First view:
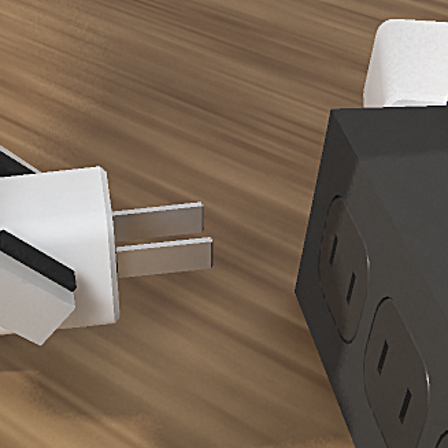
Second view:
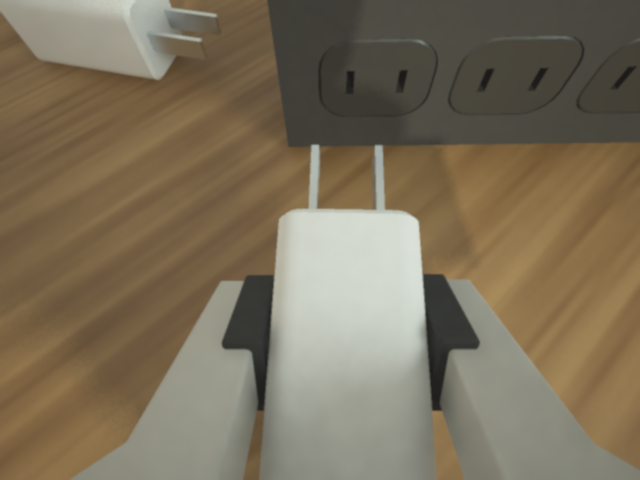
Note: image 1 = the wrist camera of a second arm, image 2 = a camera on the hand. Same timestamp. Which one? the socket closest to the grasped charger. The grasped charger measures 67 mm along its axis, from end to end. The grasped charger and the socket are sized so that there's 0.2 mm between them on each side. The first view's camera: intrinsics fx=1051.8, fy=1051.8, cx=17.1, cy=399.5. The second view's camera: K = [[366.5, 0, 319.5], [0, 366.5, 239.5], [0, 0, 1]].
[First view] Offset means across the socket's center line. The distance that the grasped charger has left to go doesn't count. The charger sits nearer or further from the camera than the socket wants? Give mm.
Further, 5 mm.
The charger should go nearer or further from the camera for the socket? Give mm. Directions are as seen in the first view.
Nearer, 5 mm.
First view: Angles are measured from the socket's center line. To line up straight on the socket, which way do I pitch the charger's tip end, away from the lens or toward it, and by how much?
Away from the lens, 5°
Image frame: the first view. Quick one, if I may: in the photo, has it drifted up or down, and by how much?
Up, 8 mm
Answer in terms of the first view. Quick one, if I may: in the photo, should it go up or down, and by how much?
Down, 8 mm
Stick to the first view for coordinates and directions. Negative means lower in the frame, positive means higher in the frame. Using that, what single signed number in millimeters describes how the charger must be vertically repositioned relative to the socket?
-8 mm
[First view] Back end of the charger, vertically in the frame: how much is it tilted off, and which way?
4°, down
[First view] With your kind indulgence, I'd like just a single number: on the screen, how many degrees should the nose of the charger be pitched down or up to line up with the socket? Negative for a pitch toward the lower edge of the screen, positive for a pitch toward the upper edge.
-4°
